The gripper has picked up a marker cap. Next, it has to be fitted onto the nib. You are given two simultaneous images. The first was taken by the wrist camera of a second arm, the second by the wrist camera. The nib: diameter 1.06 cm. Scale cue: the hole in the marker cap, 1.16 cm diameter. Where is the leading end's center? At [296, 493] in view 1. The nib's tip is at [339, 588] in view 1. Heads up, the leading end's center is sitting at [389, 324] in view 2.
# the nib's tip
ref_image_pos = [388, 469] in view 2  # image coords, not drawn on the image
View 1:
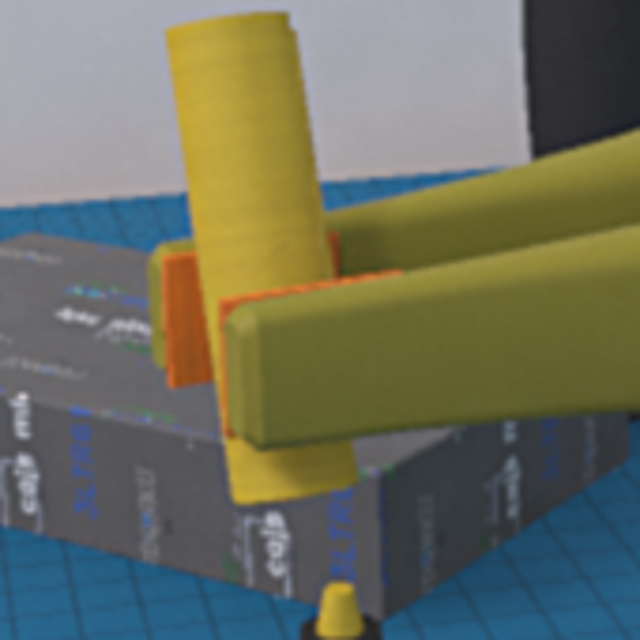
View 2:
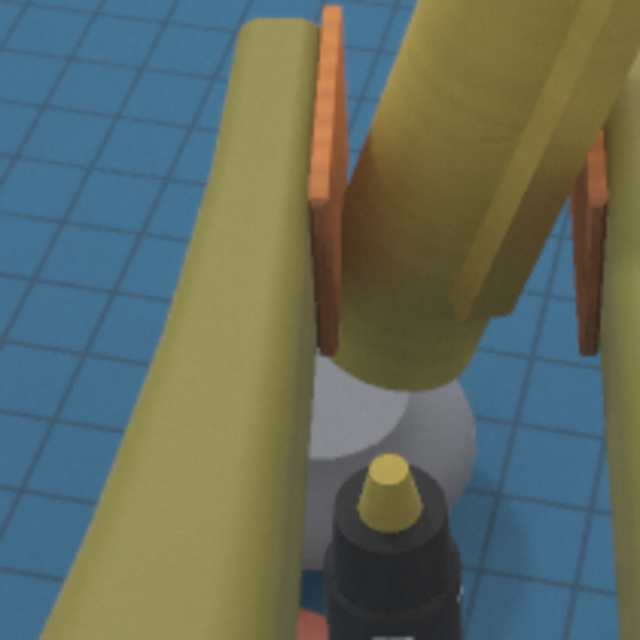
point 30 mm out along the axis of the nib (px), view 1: [330, 338]
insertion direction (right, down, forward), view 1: [0.03, 0.97, 0.23]
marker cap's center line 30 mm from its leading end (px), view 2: [508, 48]
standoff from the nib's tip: 12.4 mm
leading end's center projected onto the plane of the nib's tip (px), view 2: [392, 426]
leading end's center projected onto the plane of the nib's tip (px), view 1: [300, 596]
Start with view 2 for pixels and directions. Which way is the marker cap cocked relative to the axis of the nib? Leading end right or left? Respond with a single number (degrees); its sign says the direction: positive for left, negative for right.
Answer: +17.6
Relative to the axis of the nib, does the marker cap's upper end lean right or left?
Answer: right
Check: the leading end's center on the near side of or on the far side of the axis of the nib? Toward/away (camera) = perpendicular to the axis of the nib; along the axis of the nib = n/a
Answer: far side
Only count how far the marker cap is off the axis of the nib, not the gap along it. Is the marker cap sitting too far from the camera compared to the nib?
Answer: Yes
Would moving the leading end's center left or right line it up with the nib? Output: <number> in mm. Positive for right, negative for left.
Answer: -0.4
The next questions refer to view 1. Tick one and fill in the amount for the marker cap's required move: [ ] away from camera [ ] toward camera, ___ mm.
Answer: Away from camera, 1.5 mm
